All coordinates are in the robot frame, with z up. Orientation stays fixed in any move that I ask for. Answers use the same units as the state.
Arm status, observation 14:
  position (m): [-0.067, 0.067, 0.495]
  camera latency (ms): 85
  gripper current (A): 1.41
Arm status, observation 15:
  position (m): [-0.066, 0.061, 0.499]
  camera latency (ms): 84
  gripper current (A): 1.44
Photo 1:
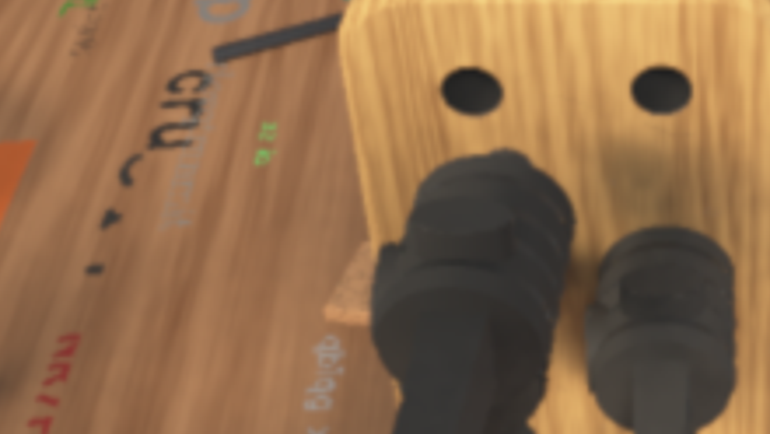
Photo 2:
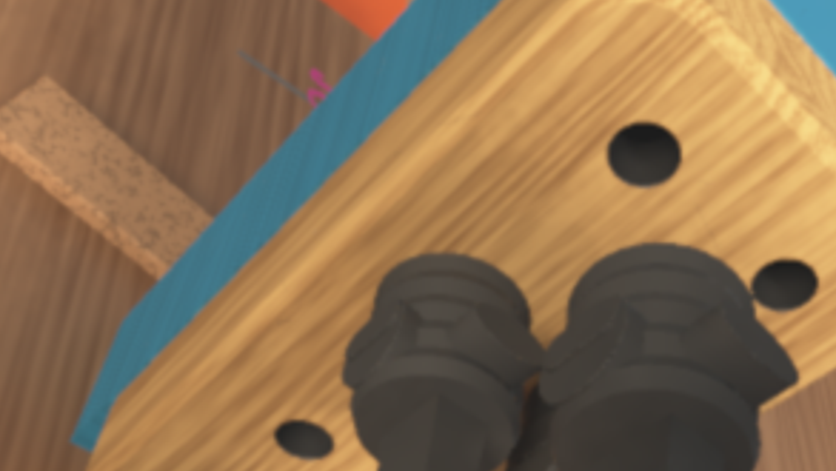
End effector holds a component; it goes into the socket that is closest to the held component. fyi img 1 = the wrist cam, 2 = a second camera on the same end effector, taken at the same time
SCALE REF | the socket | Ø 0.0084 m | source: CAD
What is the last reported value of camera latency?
84 ms

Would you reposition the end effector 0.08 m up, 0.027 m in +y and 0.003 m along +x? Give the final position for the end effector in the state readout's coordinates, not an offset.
[-0.063, 0.088, 0.579]

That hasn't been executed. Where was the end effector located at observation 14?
[-0.067, 0.067, 0.495]

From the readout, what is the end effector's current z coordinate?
0.499 m
